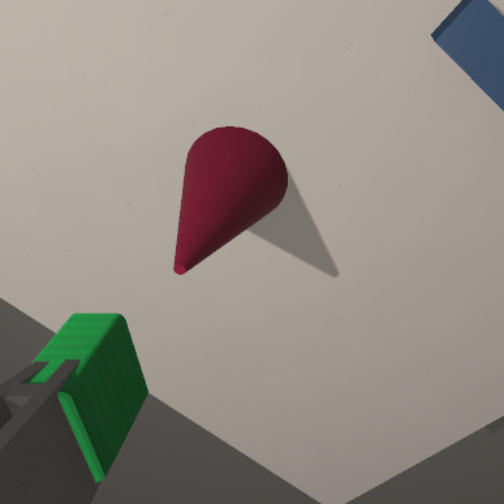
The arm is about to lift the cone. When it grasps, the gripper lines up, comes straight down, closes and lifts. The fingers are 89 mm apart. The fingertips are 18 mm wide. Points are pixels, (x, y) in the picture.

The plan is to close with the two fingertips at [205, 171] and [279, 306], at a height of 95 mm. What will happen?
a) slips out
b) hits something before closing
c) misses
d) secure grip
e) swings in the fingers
c
